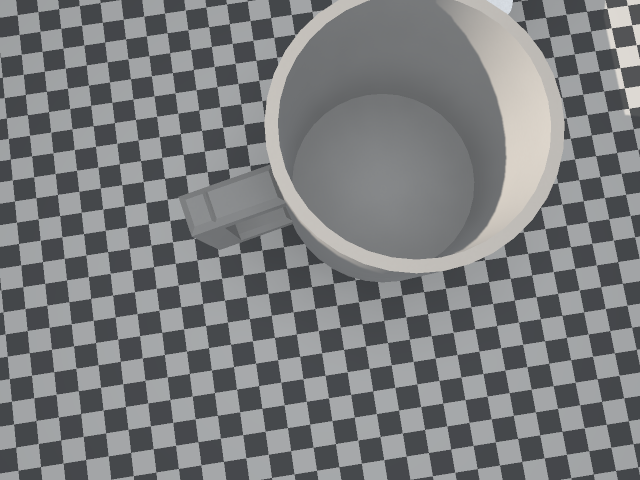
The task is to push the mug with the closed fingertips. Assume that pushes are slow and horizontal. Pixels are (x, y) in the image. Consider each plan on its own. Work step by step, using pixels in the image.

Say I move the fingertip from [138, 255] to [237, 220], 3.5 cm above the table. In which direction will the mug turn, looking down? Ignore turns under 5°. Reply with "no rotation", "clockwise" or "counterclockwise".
Center of mass: [376, 170]
Looking along the push, its line passes 0.1 cm right of the center of mass.
That leaves almost no lever to turn it.
Answer: no rotation

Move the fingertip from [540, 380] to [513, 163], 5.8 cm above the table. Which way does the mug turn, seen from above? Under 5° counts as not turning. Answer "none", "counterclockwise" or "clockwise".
Center of mass: [376, 170]
Looking along the push, its line passes 3.7 cm right of the center of mass.
Pushing on the right turns it counterclockwise.
Answer: counterclockwise

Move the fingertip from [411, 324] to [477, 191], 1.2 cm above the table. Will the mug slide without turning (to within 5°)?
Center of mass: [376, 170]
Looking along the push, its line passes 3.7 cm right of the center of mass.
Pushing on the right turns it counterclockwise.
Answer: No.

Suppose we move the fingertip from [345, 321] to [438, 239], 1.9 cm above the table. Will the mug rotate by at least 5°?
Center of mass: [376, 170]
Looking along the push, its line passes 3.2 cm right of the center of mass.
Pushing on the right turns it counterclockwise.
Answer: Yes
